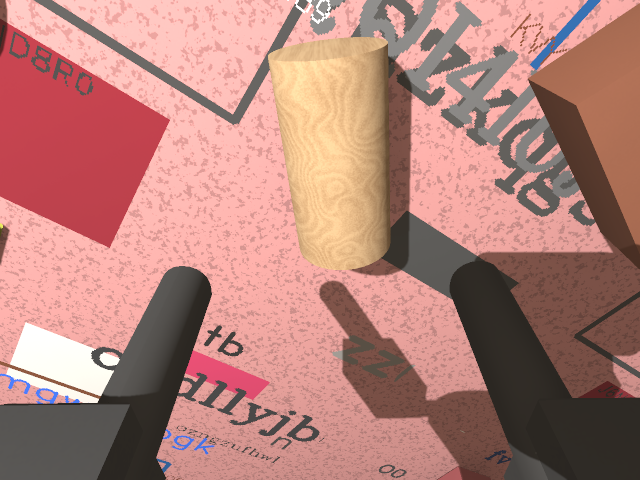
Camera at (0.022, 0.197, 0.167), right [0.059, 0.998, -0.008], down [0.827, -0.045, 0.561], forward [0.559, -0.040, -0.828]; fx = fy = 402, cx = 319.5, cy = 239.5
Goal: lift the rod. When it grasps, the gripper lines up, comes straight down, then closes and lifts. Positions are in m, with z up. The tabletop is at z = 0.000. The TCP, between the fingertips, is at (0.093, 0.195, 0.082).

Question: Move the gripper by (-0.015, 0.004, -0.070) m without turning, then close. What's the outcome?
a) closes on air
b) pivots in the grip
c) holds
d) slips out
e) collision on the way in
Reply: c

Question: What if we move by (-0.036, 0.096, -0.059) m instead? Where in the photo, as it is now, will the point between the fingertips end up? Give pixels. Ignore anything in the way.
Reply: (607, 73)
